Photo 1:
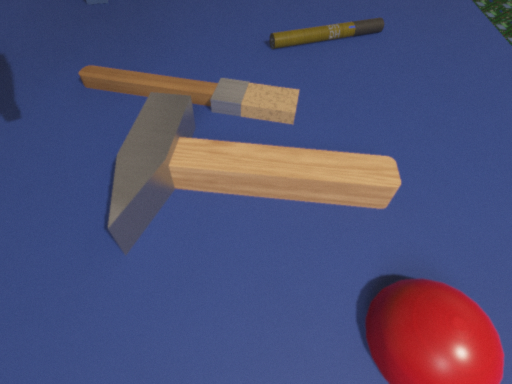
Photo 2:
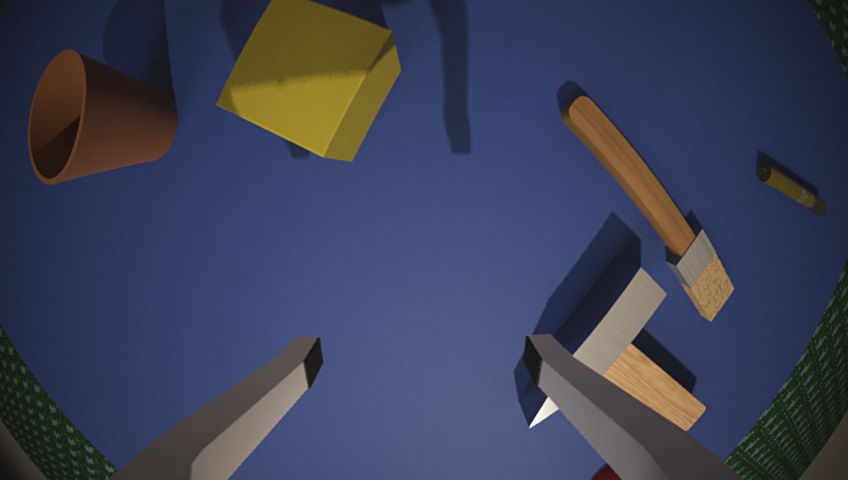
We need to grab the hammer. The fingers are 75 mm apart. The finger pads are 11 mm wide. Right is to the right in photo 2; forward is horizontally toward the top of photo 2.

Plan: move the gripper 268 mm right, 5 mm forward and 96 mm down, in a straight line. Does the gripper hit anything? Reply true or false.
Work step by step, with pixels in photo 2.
Path of the gripper's tip: [422, 352] to [733, 259]
Height above the table: 82 mm to -15 mm
After 157 mm, a finger hits the hammer at [619, 299].
Answer: true

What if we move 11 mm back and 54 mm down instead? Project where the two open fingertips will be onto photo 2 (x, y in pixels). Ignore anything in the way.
[351, 320] and [494, 318]

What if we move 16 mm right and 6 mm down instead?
[367, 344] and [558, 338]
